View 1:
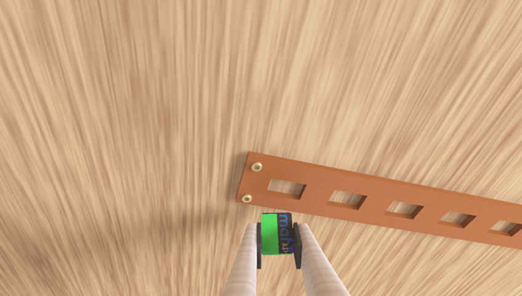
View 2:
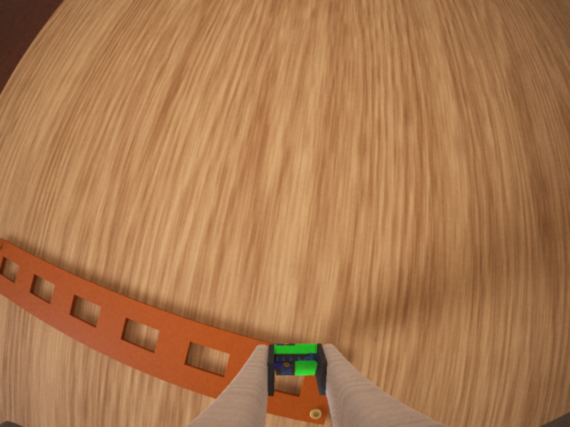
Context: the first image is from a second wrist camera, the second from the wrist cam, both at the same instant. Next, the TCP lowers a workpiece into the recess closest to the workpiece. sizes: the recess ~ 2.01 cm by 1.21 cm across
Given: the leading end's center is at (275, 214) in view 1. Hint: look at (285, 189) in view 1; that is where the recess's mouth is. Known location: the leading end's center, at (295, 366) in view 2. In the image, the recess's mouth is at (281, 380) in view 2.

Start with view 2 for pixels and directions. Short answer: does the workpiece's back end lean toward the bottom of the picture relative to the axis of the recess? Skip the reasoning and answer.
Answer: No

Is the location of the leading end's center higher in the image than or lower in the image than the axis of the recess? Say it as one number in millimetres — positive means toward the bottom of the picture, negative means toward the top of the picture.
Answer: -8.7

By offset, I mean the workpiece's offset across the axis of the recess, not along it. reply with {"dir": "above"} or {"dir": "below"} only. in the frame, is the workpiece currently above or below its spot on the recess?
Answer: {"dir": "above"}

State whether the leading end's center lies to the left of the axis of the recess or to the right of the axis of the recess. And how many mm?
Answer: Right, 6.0 mm

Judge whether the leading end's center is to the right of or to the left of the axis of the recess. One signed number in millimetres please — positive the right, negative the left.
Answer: 6.0

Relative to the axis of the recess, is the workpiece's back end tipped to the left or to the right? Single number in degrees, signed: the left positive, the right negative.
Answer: 1

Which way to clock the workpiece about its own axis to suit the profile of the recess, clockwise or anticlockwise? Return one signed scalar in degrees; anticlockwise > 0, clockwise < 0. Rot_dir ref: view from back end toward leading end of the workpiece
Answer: -14

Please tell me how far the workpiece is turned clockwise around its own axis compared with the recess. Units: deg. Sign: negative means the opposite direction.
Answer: -14
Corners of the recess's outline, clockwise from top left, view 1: (271, 178), (306, 184), (299, 200), (265, 194)
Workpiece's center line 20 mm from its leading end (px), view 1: (277, 253)
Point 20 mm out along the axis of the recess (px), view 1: (289, 218)
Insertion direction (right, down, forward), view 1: [-0.01, -0.58, 0.82]
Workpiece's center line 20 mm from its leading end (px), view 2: (295, 353)
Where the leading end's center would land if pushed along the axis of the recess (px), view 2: (294, 362)
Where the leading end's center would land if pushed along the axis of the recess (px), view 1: (274, 200)
